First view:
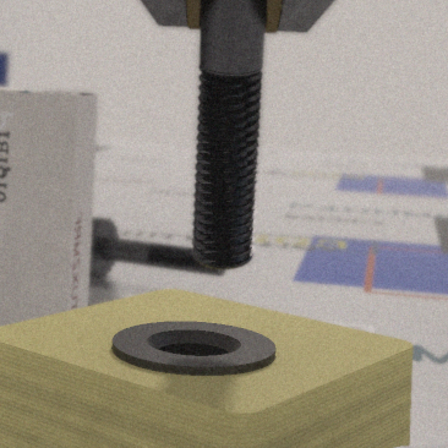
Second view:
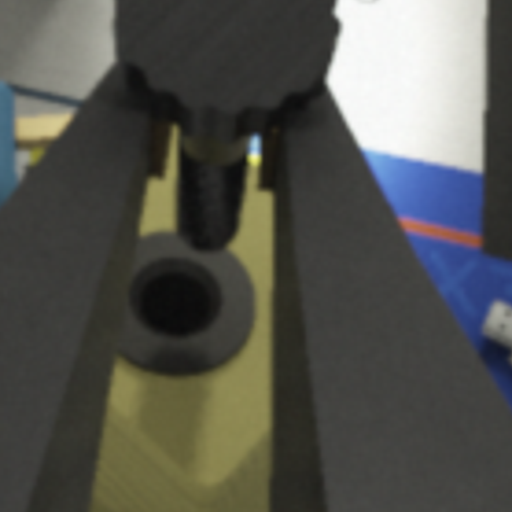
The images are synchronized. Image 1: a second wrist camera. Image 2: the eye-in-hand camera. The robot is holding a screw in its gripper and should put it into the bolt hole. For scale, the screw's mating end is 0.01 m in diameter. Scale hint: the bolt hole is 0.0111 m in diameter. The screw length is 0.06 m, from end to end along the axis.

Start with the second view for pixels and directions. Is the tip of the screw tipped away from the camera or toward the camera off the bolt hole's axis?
away
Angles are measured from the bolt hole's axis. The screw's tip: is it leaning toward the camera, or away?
away
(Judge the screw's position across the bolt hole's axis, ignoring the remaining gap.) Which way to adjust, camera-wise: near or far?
Near.
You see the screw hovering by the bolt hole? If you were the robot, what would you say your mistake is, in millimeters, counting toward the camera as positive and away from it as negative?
-4.5 mm
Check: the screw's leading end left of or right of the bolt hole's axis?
right
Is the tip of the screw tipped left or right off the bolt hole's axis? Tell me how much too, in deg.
0 degrees
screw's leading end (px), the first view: (222,255)
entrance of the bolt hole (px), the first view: (194,342)
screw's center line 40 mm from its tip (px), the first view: (233,10)
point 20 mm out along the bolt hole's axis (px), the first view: (199,210)
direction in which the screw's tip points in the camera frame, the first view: [-0.03, 0.96, 0.27]
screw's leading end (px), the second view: (207,221)
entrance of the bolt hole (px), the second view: (175,296)
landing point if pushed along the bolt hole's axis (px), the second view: (202,274)
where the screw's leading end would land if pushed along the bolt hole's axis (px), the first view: (219,335)
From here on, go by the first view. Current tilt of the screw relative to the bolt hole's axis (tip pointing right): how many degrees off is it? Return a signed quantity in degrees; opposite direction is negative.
0
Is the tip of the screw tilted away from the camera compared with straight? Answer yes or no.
yes
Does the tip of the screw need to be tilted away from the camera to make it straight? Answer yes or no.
no
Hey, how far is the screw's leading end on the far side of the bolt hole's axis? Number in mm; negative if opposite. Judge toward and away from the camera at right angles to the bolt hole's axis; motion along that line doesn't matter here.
4.5
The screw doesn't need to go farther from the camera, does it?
No, it doesn't.
